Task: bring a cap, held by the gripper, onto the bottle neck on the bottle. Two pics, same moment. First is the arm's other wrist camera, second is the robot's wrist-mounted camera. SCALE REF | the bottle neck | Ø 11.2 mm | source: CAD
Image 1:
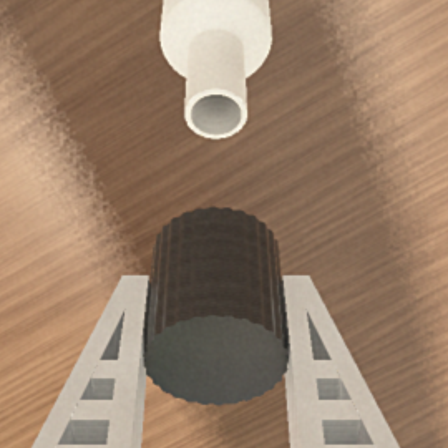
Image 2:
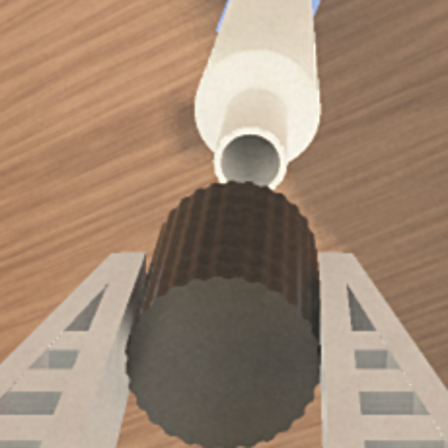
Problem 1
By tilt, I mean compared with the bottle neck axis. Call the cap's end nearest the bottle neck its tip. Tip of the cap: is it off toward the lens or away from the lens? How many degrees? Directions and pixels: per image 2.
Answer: Toward the lens, 3°

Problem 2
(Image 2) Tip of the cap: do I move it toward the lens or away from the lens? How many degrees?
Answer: Away from the lens, 3°

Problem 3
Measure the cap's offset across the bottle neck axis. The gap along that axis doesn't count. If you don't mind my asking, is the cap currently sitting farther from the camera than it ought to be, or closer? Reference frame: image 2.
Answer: closer

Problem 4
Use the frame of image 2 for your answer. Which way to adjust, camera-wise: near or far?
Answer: Far.

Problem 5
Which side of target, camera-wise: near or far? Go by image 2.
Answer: Near.
